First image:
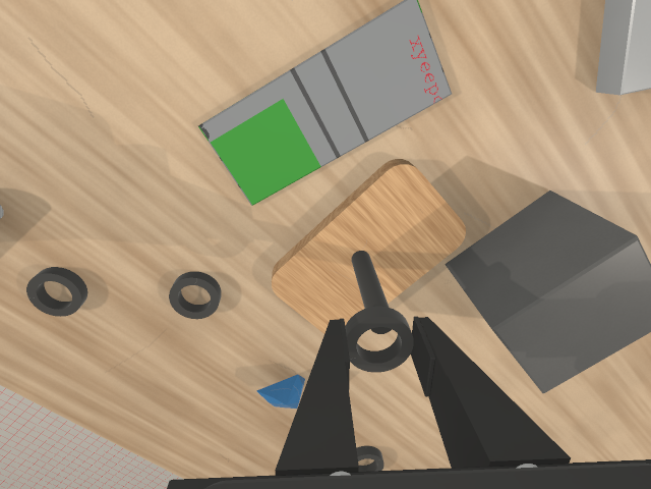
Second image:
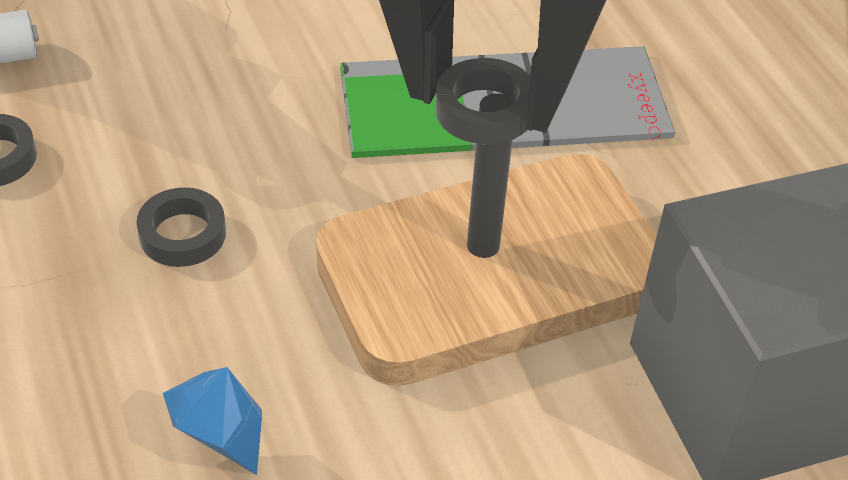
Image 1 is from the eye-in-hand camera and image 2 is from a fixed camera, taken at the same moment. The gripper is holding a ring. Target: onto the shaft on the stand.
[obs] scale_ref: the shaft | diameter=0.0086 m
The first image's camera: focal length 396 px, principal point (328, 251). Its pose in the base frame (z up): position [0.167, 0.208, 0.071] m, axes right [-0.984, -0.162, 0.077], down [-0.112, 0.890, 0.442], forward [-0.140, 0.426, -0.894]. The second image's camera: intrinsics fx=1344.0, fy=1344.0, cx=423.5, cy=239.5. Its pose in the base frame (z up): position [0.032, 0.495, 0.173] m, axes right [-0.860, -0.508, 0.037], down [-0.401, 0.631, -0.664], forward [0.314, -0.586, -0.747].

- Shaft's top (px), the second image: (498, 105)
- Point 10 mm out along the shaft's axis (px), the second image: (501, 73)
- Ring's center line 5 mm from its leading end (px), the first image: (378, 343)
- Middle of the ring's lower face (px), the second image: (485, 111)
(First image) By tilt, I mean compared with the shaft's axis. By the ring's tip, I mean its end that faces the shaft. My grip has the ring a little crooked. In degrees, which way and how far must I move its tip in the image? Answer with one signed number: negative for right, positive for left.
2°
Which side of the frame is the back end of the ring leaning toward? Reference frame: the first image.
Left
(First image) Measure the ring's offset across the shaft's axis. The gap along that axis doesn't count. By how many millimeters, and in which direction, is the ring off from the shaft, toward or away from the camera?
3 mm away from the camera
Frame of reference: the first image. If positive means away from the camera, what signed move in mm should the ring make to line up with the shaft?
-3 mm
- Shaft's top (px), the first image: (382, 324)
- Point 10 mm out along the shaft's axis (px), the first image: (388, 343)
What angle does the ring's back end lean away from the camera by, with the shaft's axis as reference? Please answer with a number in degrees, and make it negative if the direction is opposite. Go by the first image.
-1
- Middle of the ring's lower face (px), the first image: (376, 333)
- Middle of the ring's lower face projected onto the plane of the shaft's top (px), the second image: (485, 113)
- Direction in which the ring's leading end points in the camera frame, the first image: [-0.04, -0.43, 0.90]
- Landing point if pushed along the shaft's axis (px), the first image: (375, 332)
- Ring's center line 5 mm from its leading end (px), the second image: (486, 94)
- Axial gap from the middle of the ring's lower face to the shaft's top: 1 mm
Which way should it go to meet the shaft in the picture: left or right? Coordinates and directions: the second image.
Right
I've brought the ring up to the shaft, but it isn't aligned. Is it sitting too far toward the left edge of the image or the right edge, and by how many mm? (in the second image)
The left edge, 3 mm
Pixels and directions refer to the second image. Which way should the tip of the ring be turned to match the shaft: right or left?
Left
